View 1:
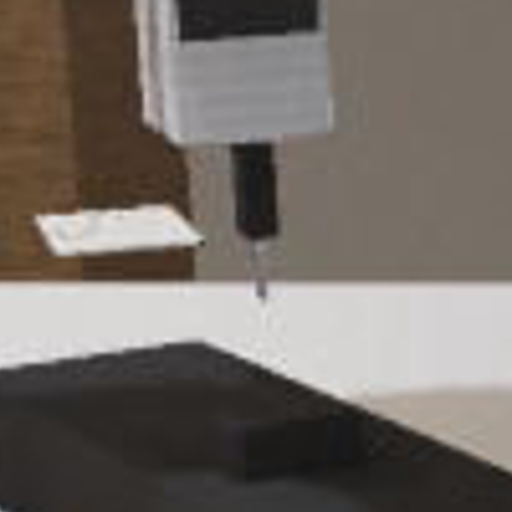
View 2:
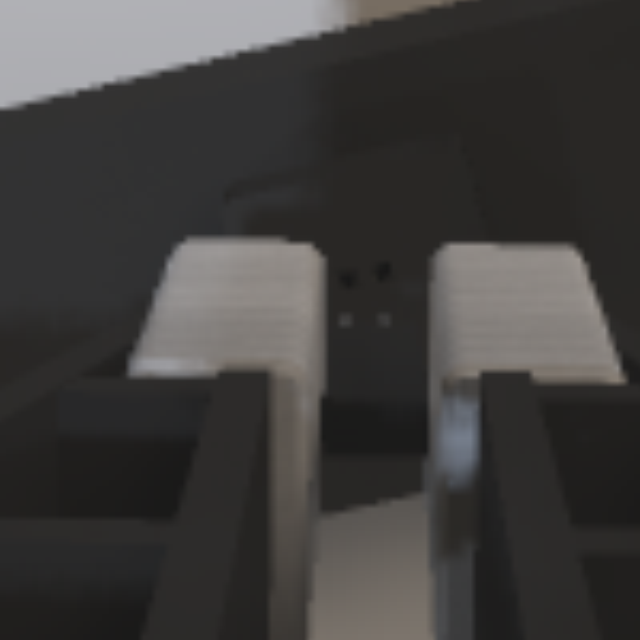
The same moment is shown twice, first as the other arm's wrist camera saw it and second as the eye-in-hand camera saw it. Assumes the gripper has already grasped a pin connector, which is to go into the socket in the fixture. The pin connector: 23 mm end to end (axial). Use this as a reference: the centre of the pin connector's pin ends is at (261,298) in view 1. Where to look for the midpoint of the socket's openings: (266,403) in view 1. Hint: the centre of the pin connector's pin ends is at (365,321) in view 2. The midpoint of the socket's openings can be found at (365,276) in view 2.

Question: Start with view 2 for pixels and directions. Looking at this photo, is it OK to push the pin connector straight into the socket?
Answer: Not yet. Turn the pin connector 14° counterclockwise, as seen from its rear end. Then push it straight in.

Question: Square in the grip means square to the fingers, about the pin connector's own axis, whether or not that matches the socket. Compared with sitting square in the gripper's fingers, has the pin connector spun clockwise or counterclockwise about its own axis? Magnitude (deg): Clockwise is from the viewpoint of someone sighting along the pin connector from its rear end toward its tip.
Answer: Hard to tell from this view: somewhere between 27° clockwise and 7° counterclockwise. A closer look or another angle would help.
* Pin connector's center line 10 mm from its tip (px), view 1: (256,206)
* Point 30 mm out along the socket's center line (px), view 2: (368,404)
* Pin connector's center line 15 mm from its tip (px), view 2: (371,388)
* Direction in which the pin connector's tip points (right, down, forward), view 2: [0.00, -0.20, 0.98]
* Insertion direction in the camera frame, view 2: [0.02, -0.20, 0.98]
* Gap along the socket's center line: 11.6 mm
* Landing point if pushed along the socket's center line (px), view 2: (364,277)
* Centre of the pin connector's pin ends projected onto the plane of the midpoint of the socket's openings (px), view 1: (267,403)
